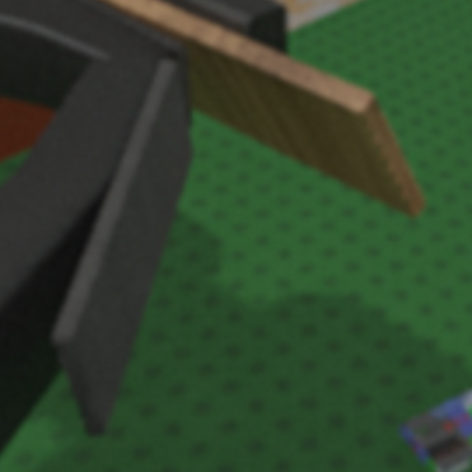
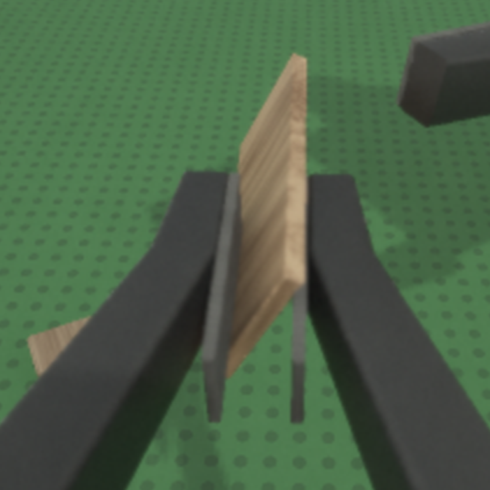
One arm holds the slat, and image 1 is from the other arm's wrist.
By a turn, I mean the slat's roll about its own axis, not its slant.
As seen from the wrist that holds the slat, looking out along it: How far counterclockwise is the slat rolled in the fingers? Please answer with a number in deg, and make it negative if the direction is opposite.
-27
